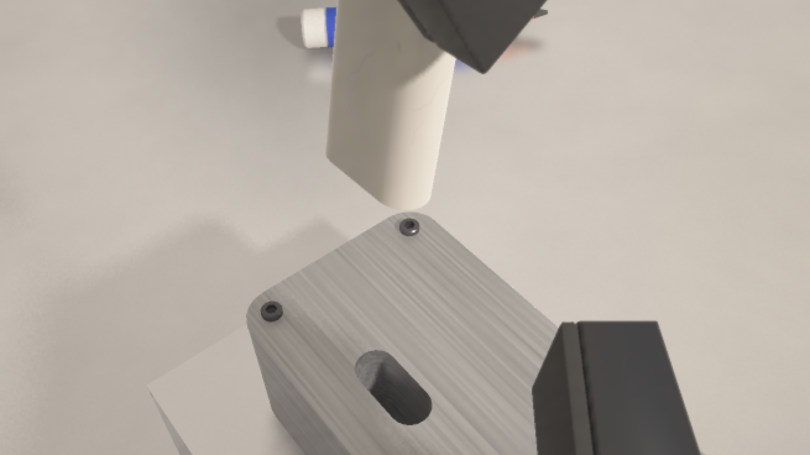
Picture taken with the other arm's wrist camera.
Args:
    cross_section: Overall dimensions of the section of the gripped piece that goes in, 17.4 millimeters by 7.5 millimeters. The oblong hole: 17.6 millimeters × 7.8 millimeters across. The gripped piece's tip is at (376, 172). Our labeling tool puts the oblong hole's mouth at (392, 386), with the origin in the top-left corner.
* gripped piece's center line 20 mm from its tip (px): (394, 33)
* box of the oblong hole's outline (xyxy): [354, 350, 431, 425]
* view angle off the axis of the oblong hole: 32.1 deg
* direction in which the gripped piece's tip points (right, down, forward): [-0.11, 0.78, 0.62]
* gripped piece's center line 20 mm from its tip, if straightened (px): (365, 44)
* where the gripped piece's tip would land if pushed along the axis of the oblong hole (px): (395, 389)
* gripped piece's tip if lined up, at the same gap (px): (373, 169)
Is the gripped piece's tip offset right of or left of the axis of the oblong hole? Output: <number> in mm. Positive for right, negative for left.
0
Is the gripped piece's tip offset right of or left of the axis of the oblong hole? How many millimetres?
0 mm
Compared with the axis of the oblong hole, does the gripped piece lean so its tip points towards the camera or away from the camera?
towards
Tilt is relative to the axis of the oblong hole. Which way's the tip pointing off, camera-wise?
Toward the camera.
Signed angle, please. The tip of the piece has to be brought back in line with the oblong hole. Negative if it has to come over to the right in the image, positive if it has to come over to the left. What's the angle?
-9.9°
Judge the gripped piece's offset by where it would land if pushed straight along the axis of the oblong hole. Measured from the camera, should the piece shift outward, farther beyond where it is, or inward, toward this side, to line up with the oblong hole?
Outward
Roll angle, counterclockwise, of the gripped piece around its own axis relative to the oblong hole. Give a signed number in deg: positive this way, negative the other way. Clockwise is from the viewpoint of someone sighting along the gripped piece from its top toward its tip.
2.5
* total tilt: 12.2 deg
